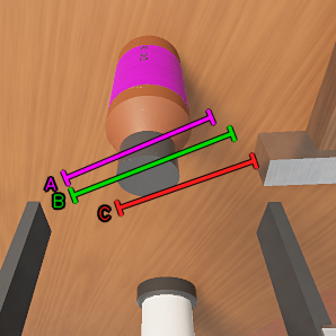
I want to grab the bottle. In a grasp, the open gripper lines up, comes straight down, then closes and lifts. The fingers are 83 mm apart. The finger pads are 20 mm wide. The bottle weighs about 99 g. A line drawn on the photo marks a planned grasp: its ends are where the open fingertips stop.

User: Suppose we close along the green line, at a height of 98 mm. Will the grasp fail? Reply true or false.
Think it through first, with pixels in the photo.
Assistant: Open fingertips: [73, 195] and [232, 133]
Way in: clear.
The fingers overlap it by 5 mm from their tips.
Width at the pads: 27 mm
Once gripped, the pads press on it head-on.
Weight: about 99 g
Center of mass: [148, 101], 2 mm horizontally from the middle of where it's gripped
The pads can hold that.
Answer: false
